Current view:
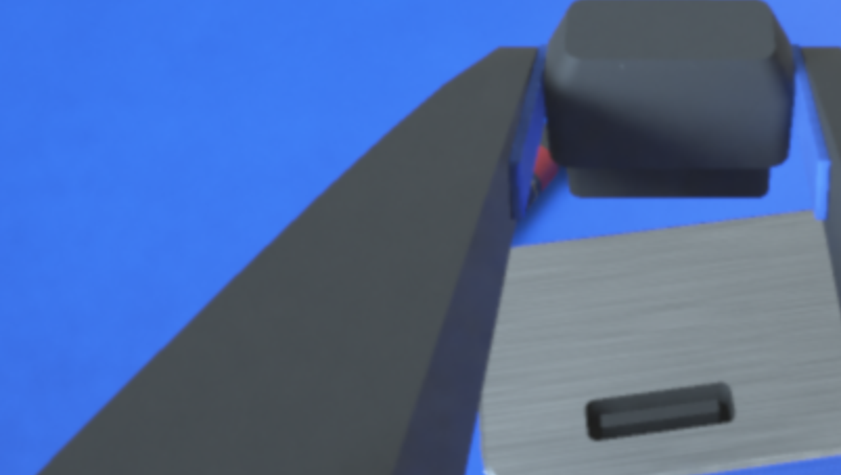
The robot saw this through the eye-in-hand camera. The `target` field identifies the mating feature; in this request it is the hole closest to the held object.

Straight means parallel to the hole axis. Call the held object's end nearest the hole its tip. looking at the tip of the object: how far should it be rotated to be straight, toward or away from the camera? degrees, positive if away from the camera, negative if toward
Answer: +8°

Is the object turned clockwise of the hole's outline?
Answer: Yes.

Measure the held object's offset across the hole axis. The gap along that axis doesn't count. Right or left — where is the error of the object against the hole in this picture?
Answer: Right

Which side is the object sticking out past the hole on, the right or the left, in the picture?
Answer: right

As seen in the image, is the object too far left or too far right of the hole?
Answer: Too far right
